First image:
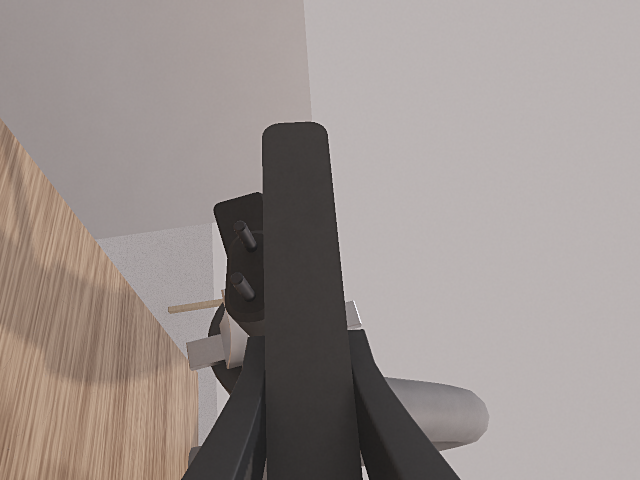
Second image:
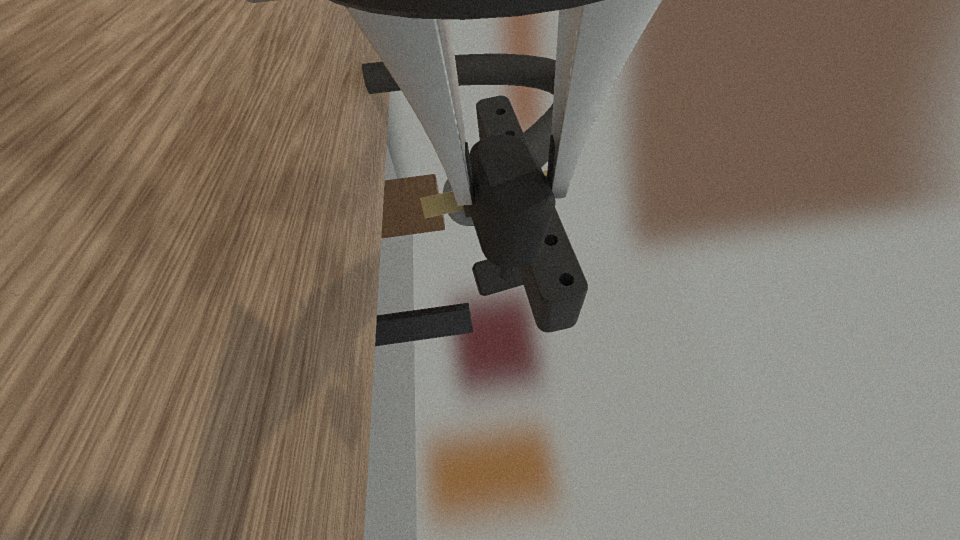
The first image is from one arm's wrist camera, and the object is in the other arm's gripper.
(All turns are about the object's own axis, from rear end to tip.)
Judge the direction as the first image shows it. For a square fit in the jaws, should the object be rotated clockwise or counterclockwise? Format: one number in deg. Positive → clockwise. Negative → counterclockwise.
-13.6
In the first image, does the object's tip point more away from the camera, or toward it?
Toward
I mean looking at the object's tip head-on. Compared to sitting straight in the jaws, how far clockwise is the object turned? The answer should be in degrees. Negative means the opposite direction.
13.6
